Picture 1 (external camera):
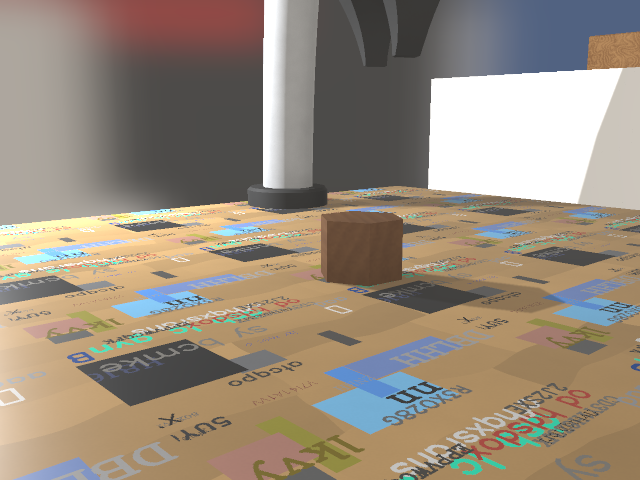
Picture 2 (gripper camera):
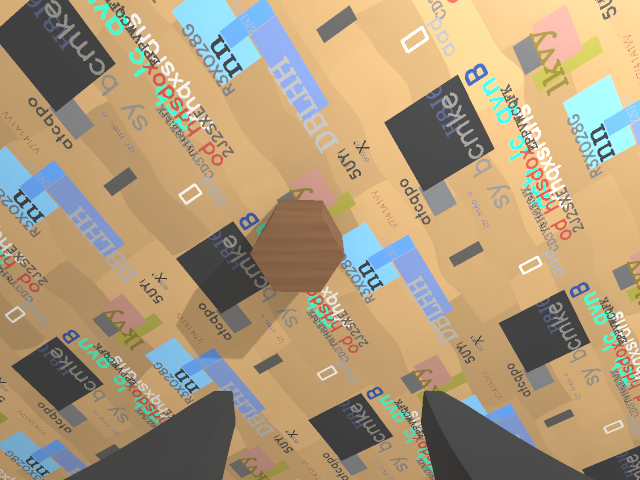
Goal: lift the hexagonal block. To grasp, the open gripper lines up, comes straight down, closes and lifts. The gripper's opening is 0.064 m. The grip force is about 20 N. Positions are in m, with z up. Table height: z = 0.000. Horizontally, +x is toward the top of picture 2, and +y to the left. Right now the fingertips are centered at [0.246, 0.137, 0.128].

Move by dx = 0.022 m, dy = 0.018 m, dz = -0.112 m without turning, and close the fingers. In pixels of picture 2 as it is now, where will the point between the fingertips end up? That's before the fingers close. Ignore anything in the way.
[297, 239]

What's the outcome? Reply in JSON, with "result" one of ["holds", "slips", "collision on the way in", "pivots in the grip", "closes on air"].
{"result": "holds"}

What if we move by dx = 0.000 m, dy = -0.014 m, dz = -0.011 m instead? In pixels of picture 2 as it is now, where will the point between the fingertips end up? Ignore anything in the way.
[364, 384]

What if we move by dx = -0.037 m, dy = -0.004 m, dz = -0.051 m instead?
[333, 391]
